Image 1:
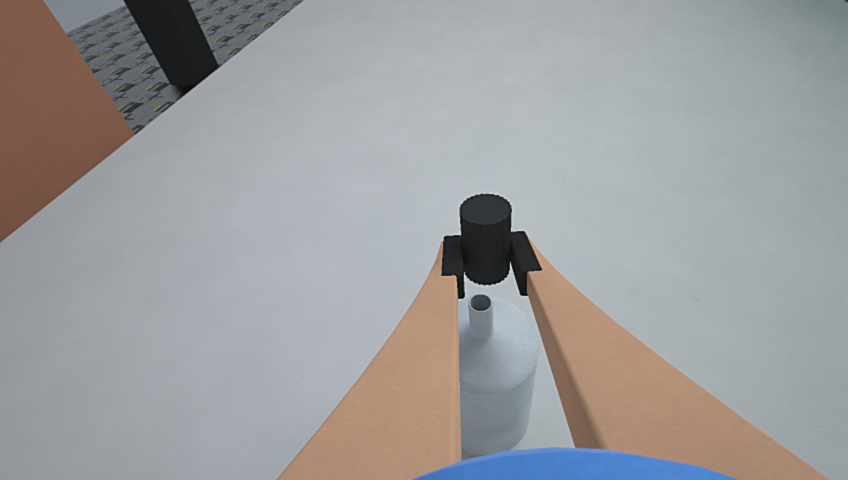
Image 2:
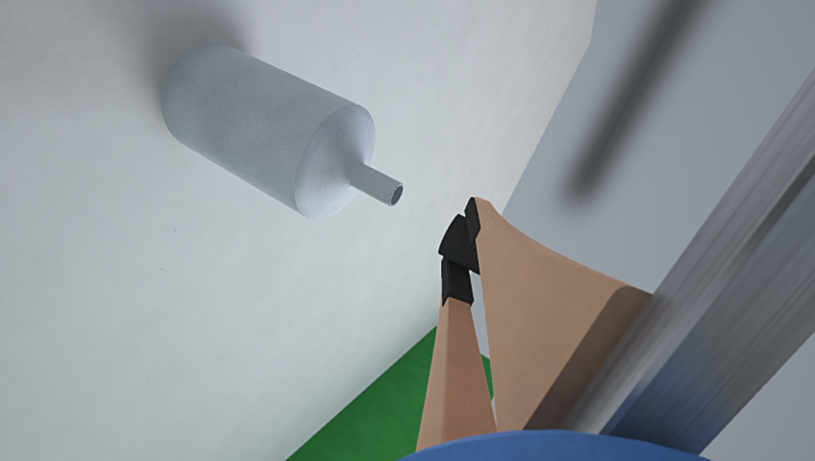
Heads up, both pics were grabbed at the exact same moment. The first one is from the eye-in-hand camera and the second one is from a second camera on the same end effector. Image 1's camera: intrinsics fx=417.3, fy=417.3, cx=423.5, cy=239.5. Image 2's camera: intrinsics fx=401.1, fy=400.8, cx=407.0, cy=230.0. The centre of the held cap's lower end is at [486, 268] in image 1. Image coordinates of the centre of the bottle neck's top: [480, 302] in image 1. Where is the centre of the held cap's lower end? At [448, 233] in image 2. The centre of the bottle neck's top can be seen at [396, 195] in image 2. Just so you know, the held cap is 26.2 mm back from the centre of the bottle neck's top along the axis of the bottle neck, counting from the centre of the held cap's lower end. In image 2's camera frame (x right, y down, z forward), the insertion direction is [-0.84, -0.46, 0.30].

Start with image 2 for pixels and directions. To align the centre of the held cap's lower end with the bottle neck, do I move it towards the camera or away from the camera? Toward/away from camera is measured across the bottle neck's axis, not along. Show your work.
Image 2: leading end at [448, 233], bottle neck at [396, 195]
Image 1: leading end at [486, 268], bottle neck at [480, 302]
Let g be the gap along the axis, d the offset away from image 2's camera, and s the offset downward in image 2
s ≈ 3.7 mm
In image 2 it looks 23.1 mm out along the axis: 0.93 g + 0.36 d = 23.1
In image 1 it looks 11.9 mm out along the axis: 0.59 g + 0.77 d - 0.24 s = 11.9
Solving: g = 26.2 mm, d = -3.4 mm
=> Away
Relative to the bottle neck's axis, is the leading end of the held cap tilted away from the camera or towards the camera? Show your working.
If it were straight, the held cap would be seen about 78° from end-on
It's seen about 81° from end-on
Its tail end leans 81 - 78 = 3° away from the camera, so its leading end points towards the camera
=> Towards
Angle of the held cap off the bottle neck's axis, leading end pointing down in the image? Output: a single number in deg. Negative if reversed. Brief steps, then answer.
Leading end at [448, 233]
10 mm back along its center line: [473, 246]
If it were straight, that would be at [473, 246]
The difference has a component of 0.5 px up in the image
At about 2.81 px/mm, that's 0.5 / 2.81 = 0.2 mm
Its tail end leans asin(0.2 / 10) = 1° that way, so its leading end points down in the image
=> 1
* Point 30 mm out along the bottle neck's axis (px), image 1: [478, 252]
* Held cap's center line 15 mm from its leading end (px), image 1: [485, 236]
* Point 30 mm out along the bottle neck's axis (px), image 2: [464, 230]
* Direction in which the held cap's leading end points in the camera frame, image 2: [-0.86, -0.45, 0.24]
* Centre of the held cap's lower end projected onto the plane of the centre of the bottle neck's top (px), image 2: [389, 202]
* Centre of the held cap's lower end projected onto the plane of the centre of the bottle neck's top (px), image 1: [487, 311]
